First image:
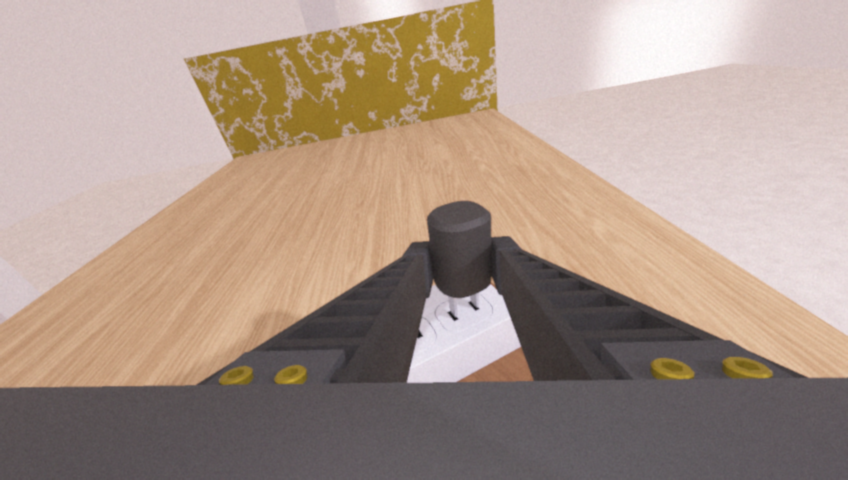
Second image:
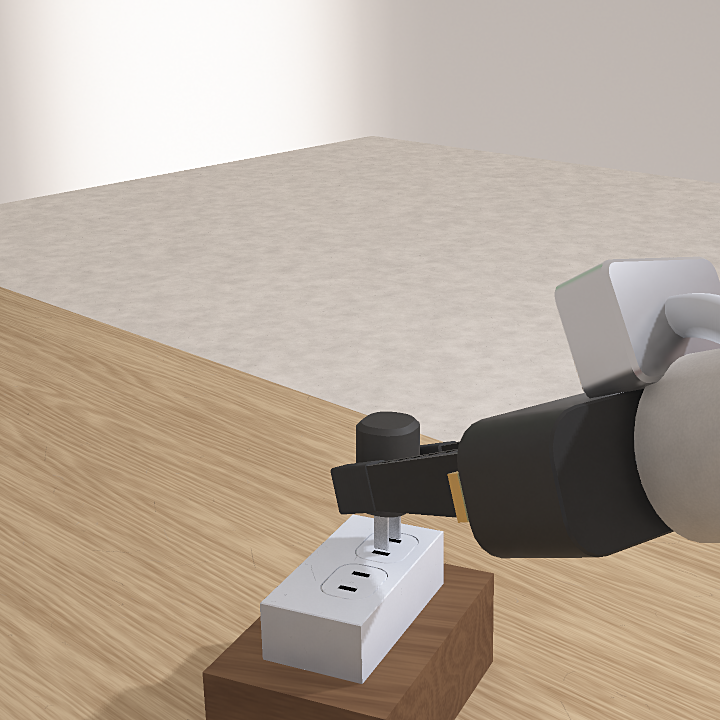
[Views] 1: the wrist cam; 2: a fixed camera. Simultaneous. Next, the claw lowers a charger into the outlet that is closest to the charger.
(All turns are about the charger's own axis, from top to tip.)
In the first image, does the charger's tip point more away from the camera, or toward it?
Away
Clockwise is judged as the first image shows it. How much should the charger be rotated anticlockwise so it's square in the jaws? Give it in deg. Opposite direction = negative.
-28.3
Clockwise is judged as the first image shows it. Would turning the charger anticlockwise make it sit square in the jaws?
No
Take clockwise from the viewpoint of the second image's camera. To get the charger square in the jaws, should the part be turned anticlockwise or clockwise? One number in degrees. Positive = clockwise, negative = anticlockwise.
28.3
